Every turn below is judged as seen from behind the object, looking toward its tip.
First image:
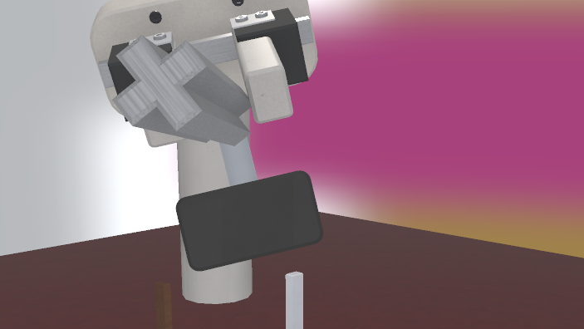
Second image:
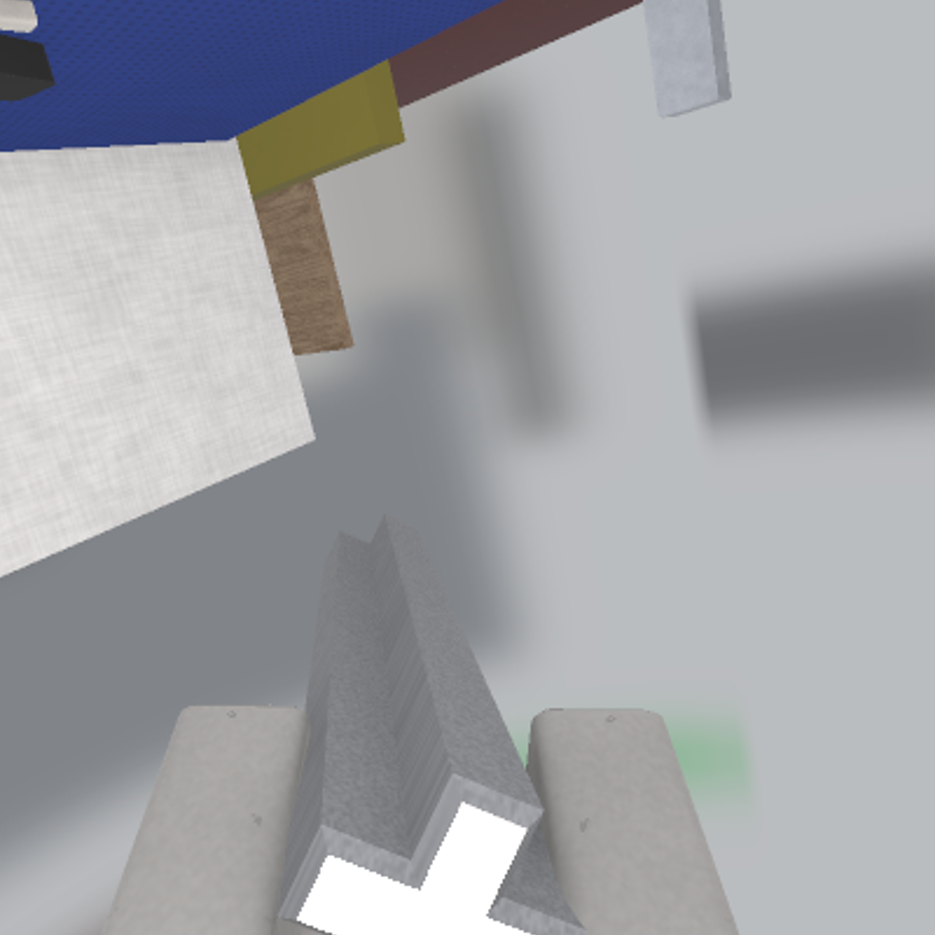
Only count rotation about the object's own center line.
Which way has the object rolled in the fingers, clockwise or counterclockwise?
clockwise
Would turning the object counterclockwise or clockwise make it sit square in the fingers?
counterclockwise
